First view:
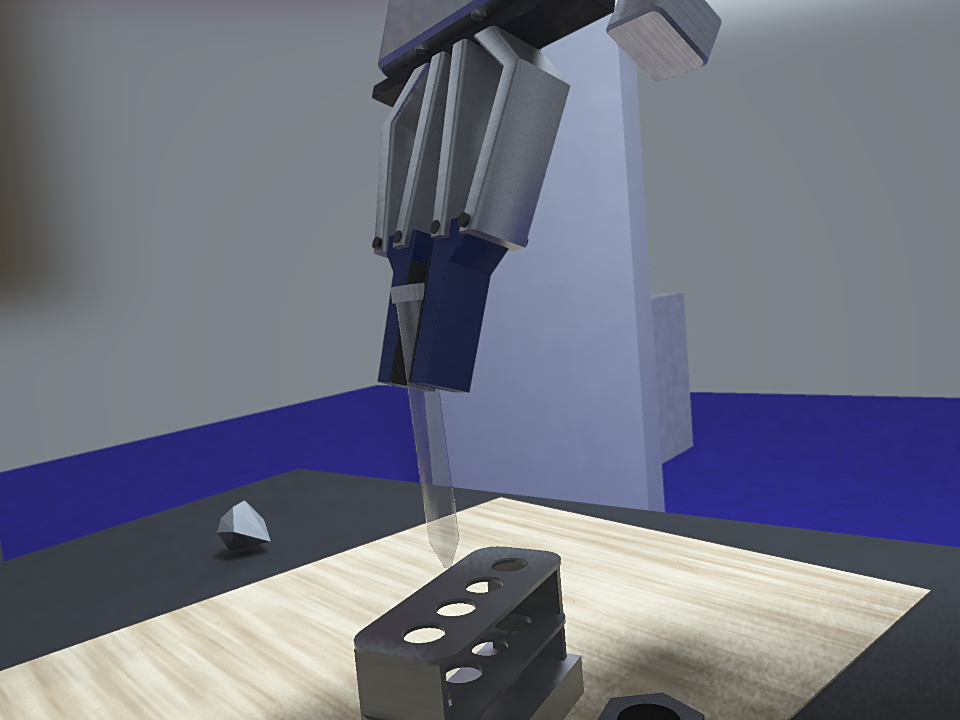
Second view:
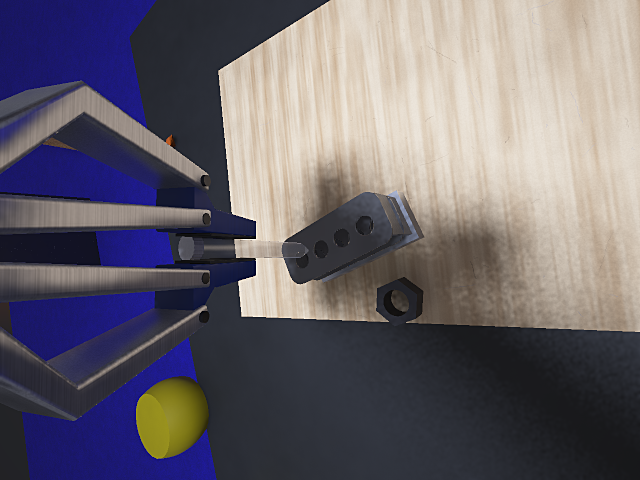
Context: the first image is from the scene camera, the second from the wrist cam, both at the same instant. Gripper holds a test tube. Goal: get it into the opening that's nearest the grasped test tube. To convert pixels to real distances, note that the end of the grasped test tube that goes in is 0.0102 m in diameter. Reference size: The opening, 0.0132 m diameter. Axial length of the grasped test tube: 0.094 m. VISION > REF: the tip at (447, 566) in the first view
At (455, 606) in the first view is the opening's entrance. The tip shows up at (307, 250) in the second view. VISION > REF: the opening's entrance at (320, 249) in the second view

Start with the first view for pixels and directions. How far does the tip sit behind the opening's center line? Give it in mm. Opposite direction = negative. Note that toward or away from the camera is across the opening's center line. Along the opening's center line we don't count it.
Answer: -1.0
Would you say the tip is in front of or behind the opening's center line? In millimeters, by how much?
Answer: 1.0 mm in front
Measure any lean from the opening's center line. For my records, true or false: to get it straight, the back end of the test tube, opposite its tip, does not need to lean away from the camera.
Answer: True
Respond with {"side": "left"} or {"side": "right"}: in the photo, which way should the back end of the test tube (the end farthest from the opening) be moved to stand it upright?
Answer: {"side": "right"}
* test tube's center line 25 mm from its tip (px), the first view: (437, 493)
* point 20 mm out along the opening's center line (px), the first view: (450, 549)
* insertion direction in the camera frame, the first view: [0.09, 0.99, 0.10]
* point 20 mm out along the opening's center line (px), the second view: (304, 250)
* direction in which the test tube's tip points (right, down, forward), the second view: [0.56, 0.04, 0.83]
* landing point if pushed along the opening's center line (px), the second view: (318, 249)
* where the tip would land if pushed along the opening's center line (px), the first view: (451, 608)
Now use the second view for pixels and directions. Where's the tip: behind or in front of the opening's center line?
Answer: behind
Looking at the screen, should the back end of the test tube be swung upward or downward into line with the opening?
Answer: downward
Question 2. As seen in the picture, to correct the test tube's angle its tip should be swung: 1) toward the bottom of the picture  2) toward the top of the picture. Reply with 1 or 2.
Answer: 2
